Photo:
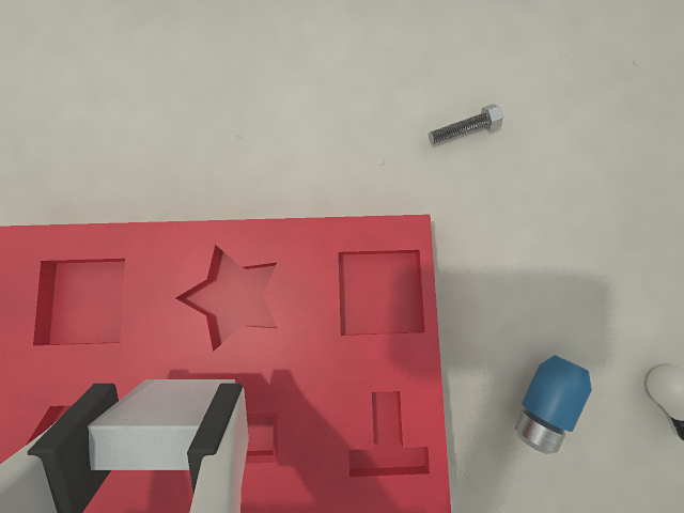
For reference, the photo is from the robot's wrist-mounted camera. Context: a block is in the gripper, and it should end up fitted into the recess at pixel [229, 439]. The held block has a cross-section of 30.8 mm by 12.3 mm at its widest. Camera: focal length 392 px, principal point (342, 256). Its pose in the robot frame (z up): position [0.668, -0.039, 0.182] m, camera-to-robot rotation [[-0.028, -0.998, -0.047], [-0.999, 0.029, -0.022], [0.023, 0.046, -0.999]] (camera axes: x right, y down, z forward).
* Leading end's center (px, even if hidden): (191, 396)
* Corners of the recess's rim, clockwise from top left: (187, 421), (272, 418), (272, 456), (186, 460)
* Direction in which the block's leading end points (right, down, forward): [0.00, -0.09, 1.00]
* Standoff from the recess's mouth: 18 mm
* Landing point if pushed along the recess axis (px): (208, 387)
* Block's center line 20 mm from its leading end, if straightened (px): (167, 409)
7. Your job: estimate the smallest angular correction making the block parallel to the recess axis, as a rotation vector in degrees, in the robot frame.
[1, 14, 0]
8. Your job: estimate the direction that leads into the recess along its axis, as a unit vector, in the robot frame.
[-0.21, 0.00, -0.98]
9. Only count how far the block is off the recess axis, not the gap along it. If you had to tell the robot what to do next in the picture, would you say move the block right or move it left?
I'd say move it right.
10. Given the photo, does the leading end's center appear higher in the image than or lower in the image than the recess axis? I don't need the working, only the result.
Higher
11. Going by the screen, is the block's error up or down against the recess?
The error is up on the screen.
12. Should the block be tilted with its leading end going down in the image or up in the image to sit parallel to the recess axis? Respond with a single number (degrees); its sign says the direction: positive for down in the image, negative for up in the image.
14
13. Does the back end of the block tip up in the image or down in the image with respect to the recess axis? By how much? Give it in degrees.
14° down
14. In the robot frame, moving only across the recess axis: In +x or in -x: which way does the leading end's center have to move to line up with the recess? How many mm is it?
19 mm -x
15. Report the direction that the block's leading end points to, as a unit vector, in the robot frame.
[0.04, -0.02, -1.00]
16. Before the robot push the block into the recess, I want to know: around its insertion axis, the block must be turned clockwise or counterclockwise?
Counterclockwise
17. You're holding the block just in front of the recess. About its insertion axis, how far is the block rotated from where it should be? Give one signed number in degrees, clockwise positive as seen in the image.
+2°
